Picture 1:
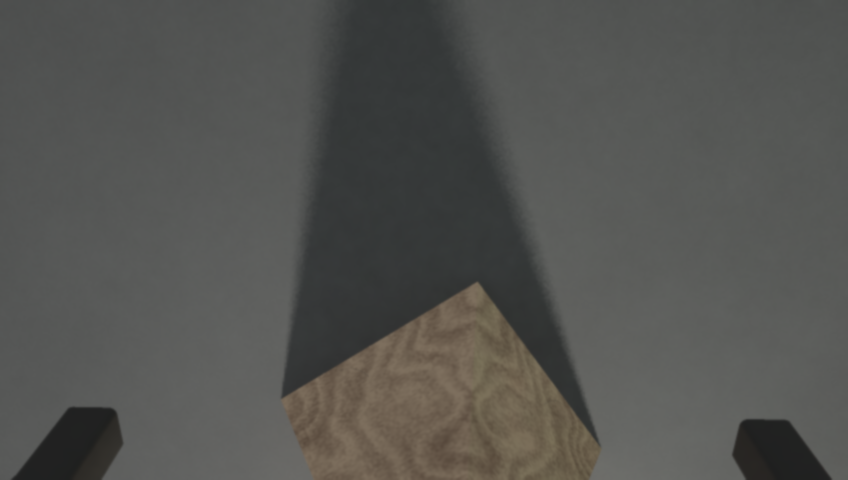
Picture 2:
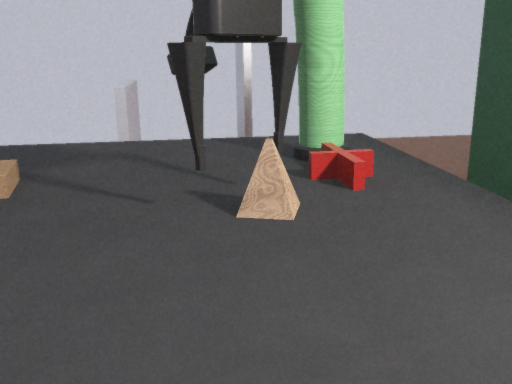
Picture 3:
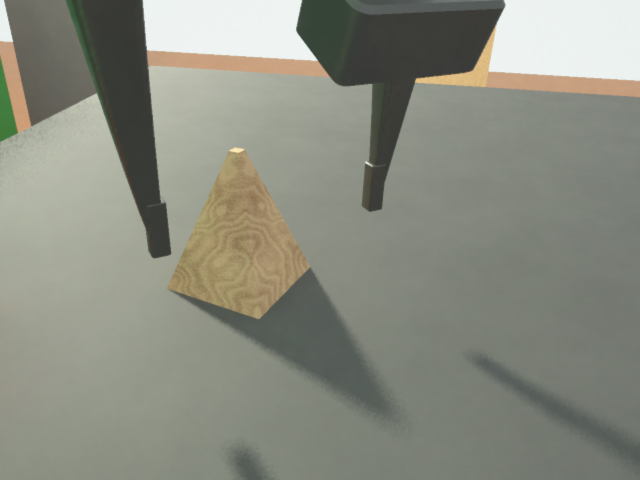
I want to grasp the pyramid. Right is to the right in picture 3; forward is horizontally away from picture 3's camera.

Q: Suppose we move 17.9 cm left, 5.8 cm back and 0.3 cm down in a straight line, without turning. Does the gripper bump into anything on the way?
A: No
